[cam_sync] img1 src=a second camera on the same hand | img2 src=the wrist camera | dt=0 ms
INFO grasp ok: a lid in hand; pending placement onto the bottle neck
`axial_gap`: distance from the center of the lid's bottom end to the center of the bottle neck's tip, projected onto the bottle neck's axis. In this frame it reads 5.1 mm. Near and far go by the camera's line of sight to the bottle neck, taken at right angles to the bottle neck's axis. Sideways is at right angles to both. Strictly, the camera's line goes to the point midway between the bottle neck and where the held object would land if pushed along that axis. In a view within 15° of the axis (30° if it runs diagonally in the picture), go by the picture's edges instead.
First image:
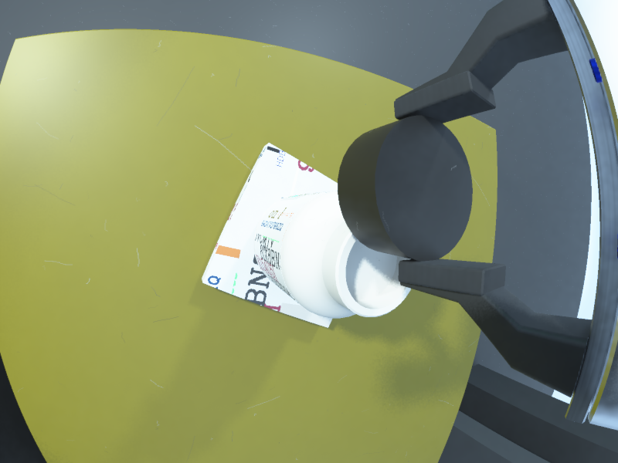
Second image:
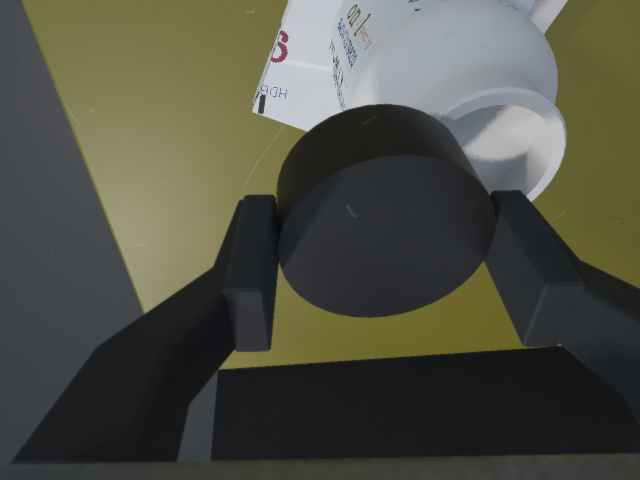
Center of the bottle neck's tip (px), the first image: (382, 267)
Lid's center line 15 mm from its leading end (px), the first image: (418, 188)
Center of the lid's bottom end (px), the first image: (391, 190)
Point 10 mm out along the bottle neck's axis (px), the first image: (398, 272)
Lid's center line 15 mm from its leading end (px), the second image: (381, 229)
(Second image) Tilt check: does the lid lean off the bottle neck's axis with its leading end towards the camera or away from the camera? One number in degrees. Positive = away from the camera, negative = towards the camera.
0
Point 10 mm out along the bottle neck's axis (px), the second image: (497, 190)
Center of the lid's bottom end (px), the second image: (370, 192)
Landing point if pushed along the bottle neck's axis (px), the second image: (367, 180)
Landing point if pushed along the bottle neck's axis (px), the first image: (383, 190)
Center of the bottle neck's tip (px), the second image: (483, 168)
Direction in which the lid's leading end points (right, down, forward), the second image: [-0.09, -0.68, 0.73]
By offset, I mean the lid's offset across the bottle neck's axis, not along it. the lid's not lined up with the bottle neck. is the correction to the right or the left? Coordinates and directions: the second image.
to the right
